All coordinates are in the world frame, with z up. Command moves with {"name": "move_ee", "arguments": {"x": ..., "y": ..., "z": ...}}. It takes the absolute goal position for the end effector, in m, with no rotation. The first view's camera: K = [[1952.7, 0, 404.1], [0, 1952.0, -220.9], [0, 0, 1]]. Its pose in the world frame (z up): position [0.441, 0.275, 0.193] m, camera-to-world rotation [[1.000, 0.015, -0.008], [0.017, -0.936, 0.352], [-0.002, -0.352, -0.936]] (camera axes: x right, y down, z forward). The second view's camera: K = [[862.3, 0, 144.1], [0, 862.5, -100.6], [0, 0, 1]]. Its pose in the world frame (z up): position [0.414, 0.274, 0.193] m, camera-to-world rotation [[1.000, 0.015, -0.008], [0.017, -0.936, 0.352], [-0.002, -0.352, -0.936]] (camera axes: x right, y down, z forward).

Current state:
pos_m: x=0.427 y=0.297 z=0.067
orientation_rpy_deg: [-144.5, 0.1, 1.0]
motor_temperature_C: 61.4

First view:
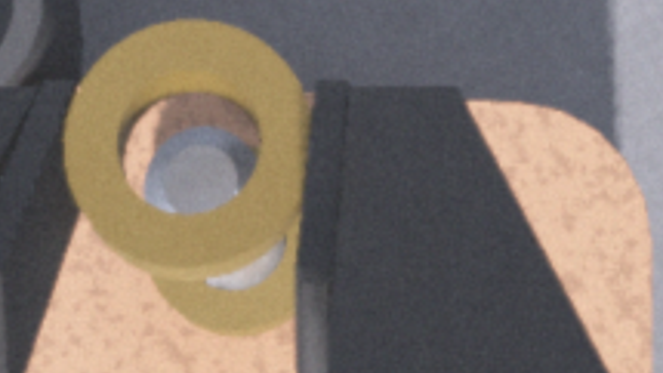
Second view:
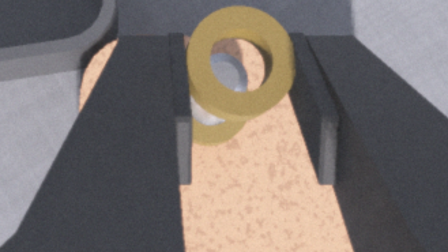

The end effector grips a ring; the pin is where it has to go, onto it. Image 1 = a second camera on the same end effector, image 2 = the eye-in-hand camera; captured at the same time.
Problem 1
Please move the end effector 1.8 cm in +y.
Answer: {"name": "move_ee", "arguments": {"x": 0.427, "y": 0.315, "z": 0.067}}

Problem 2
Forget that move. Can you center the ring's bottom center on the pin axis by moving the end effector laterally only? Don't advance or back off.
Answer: {"name": "move_ee", "arguments": {"x": 0.426, "y": 0.297, "z": 0.067}}
